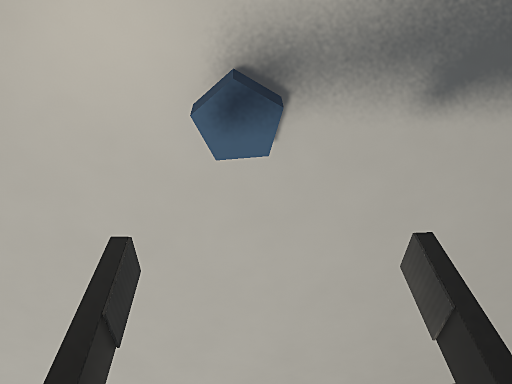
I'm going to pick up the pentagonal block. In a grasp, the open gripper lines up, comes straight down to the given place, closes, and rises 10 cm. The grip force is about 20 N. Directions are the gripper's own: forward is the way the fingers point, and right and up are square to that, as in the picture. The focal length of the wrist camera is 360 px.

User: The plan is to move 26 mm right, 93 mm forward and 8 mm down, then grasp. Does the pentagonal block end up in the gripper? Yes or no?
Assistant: No

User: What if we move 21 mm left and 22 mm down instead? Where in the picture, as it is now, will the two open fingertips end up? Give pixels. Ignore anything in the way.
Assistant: [94, 292] and [340, 288]

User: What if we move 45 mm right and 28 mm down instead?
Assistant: [259, 298] and [492, 294]

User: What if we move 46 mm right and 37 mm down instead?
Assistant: [261, 310] and [487, 306]

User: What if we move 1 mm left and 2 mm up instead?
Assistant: [132, 250] and [404, 246]
